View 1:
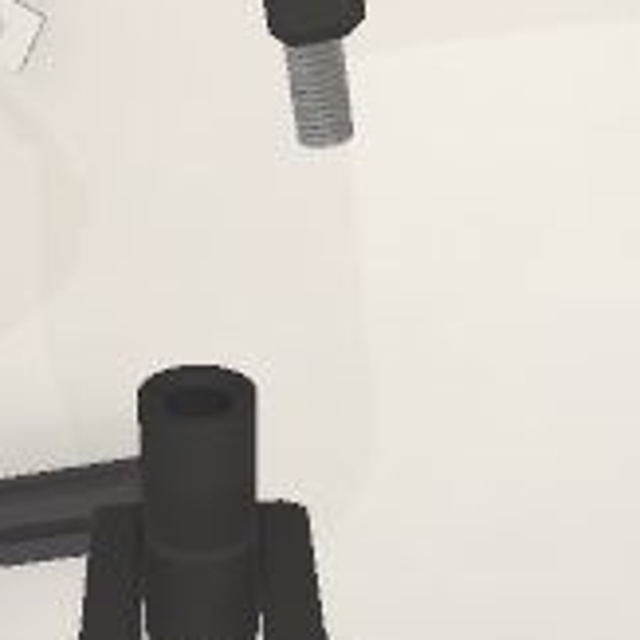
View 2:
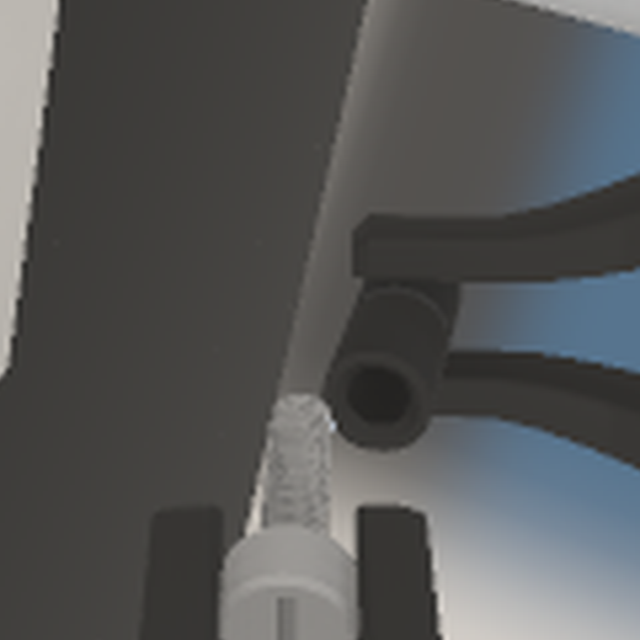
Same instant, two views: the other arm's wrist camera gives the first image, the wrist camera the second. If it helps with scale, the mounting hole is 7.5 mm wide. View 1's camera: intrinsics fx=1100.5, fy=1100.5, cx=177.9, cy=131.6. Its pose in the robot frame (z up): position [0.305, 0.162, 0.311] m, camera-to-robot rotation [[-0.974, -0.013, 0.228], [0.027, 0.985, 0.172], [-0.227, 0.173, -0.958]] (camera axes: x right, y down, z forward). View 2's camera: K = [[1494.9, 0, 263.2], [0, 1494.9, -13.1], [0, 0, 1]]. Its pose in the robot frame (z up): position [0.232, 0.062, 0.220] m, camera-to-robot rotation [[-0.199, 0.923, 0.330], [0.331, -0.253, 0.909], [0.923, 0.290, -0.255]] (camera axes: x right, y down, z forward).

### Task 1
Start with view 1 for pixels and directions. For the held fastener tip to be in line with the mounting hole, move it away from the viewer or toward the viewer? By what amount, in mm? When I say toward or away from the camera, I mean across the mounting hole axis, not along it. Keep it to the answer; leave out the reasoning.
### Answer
4 mm toward
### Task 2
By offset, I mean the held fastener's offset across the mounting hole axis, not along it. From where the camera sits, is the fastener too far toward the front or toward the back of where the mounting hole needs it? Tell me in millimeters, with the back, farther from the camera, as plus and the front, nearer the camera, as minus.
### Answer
+4 mm
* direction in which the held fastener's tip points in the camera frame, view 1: [0.18, 0.89, 0.42]
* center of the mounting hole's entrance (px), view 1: (197, 392)
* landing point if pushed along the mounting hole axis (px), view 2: (354, 290)
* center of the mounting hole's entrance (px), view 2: (376, 401)
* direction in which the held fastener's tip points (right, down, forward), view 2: [0.07, -0.41, 0.91]
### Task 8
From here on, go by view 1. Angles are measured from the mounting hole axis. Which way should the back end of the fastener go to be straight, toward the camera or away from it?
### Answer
Away from the camera, by 10°.
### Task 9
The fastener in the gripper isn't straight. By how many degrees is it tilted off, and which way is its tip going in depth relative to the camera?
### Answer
10°, tip away from the camera
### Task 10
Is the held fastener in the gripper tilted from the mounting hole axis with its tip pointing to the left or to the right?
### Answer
right
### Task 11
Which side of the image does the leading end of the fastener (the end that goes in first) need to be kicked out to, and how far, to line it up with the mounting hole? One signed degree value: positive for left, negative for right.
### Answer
8°
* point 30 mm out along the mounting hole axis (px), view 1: (191, 120)
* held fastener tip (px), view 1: (325, 136)
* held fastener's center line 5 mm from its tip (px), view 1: (319, 92)
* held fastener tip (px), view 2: (301, 417)
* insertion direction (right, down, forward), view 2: [0.24, -0.25, 0.94]
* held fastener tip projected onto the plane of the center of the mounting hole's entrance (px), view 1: (322, 378)
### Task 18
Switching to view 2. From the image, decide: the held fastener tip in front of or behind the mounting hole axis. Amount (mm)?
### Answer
12 mm in front
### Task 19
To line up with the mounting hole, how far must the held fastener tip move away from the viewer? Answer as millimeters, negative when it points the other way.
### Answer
12
